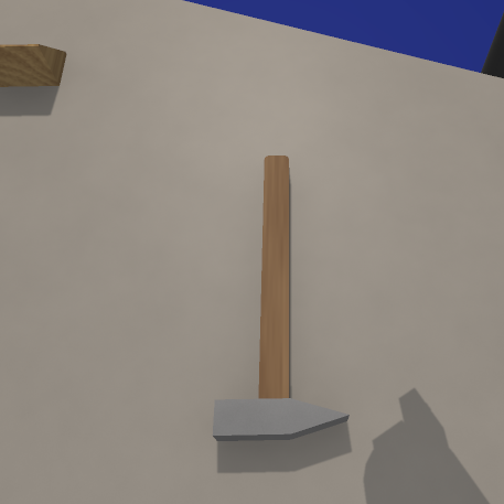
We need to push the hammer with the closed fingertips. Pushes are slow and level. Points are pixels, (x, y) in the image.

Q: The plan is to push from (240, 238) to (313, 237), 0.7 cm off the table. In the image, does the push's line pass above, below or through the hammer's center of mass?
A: Above it

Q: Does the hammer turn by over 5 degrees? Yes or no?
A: Yes
